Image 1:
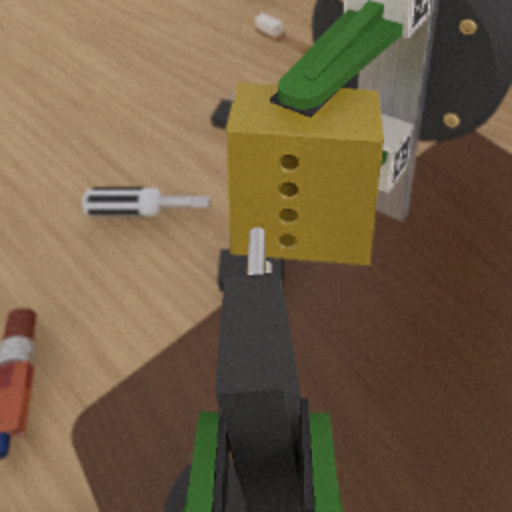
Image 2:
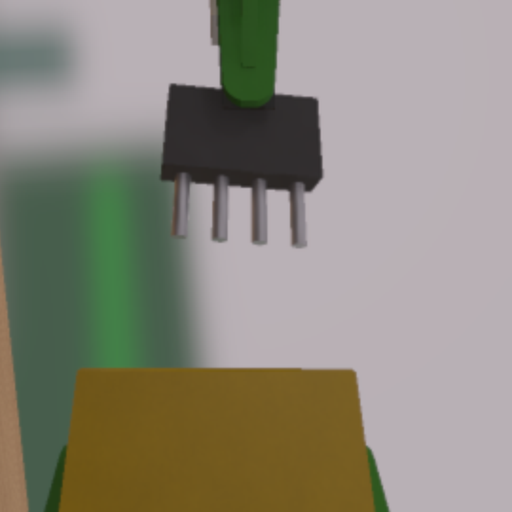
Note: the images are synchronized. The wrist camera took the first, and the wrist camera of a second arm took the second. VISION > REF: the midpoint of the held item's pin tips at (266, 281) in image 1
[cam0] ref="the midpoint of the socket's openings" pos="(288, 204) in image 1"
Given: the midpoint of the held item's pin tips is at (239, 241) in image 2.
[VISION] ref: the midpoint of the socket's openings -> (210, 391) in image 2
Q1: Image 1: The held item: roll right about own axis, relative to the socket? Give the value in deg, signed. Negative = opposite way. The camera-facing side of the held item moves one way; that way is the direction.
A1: -8
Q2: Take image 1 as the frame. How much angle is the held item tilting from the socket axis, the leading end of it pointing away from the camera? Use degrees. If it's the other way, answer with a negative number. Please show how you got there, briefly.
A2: If it were straight, the held item would be seen about 51° from end-on
It's seen about 48° from end-on
Its rear end leans 51 - 48 = 3° towards the camera, so its leading end points away from the camera
=> 3
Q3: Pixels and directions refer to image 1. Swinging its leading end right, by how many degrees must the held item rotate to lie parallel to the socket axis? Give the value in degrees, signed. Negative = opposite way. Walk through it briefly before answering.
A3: Leading end at (266, 281)
30 mm back along its center line: (265, 449)
If it were straight, that would be at (246, 452)
The difference has a component of 18.2 px right
At about 6.85 px/mm, that's 18.2 / 6.85 = 2.7 mm
Its rear end leans asin(2.7 / 30) = 5° that way, so its leading end points left
=> 5
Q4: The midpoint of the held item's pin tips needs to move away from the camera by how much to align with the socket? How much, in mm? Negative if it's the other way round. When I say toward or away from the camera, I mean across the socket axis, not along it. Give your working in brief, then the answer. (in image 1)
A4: Image 1: leading end at (266, 281), socket at (288, 204)
Image 2: leading end at (239, 241), socket at (210, 391)
Let g be the gap along the axis, d the offset away from image 1's camera, and s the offset to the right in image 1
s ≈ -3.0 mm
In image 1 it looks 14.5 mm out along the axis: 0.69 g + 0.72 d + 0.01 s = 14.5
In image 2 it looks 25.9 mm out along the axis: 0.99 g - 0.01 d + 0.14 s = 25.9
Solving: g = 26.5 mm, d = -5.2 mm
=> 5.2
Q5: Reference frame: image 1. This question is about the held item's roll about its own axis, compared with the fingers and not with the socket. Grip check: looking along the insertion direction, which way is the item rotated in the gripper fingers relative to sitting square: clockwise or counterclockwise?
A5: Counterclockwise
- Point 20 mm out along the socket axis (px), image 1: (282, 275)
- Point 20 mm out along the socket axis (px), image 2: (210, 270)
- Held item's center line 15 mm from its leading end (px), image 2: (240, 170)
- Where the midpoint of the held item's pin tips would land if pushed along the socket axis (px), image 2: (243, 393)
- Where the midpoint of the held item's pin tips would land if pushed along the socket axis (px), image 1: (277, 184)
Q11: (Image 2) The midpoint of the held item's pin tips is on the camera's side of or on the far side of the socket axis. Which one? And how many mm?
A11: 2.7 mm to the far side
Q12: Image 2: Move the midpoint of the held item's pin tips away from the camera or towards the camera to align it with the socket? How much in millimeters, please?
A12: 2.7 mm towards
